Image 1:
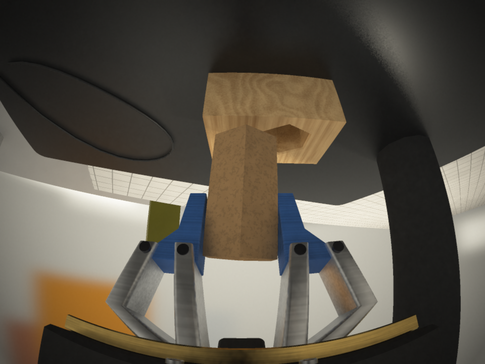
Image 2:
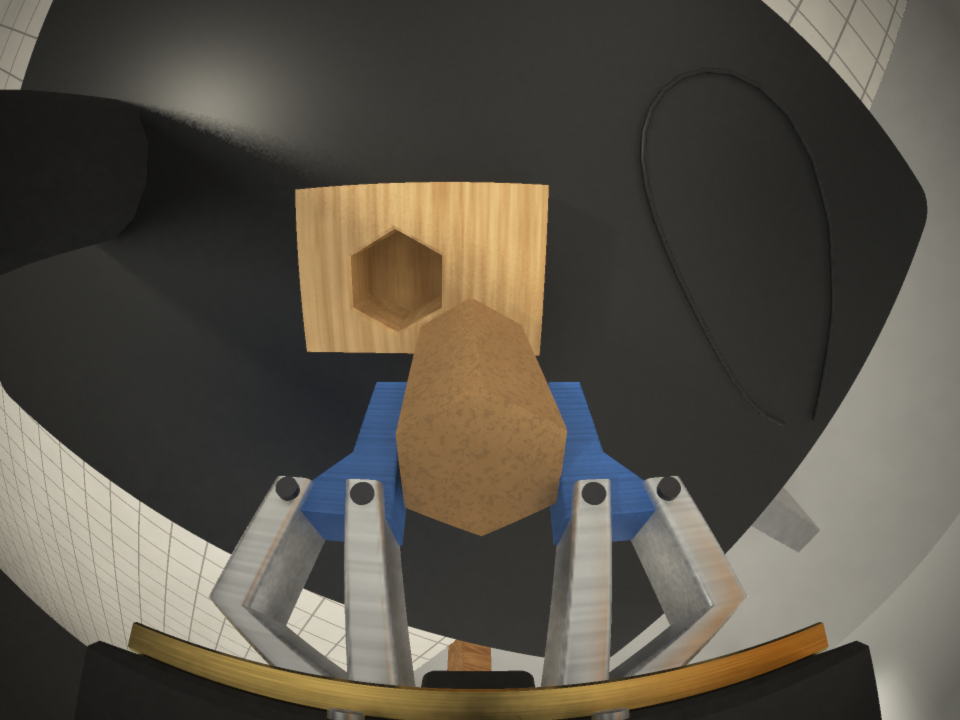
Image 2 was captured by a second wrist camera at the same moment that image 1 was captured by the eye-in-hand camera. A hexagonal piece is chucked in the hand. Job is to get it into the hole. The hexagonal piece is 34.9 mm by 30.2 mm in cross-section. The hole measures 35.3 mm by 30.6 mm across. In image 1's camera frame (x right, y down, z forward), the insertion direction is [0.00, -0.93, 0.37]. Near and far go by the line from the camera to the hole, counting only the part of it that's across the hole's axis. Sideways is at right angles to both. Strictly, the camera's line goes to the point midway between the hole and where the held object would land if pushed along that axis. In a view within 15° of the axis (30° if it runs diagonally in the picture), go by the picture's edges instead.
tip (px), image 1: [245, 144]
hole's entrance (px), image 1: [283, 141]
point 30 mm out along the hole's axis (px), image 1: [287, 184]
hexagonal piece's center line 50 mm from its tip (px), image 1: [240, 241]
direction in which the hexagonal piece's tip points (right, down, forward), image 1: [0.05, -0.92, 0.40]
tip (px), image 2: [471, 352]
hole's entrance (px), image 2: [395, 282]
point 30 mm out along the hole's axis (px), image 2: [374, 303]
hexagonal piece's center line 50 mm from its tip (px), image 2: [479, 447]
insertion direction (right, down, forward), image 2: [0.00, -0.35, 0.94]
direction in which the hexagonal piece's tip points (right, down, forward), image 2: [-0.05, -0.39, 0.92]
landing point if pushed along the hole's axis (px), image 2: [471, 337]
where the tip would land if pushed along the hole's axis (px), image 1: [245, 122]

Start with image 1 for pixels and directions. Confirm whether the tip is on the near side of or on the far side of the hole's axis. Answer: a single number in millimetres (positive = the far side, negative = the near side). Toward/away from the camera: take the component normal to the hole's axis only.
-22.5

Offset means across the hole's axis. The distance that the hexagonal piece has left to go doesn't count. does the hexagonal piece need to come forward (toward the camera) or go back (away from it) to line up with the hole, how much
back, 22.5 mm

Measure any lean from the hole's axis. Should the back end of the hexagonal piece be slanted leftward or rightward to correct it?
It should be slanted rightward.

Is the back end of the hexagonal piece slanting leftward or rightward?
It slants leftward.

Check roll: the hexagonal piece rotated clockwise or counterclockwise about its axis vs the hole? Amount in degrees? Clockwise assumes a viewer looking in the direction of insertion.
counterclockwise, 1°

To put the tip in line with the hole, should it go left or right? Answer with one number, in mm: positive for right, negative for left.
22.3

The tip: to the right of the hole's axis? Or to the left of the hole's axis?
left

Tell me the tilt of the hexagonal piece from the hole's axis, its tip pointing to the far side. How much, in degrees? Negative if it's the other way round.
2

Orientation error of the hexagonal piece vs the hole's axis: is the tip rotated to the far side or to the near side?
far side

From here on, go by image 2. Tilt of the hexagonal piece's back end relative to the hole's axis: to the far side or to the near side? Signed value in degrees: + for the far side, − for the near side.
1
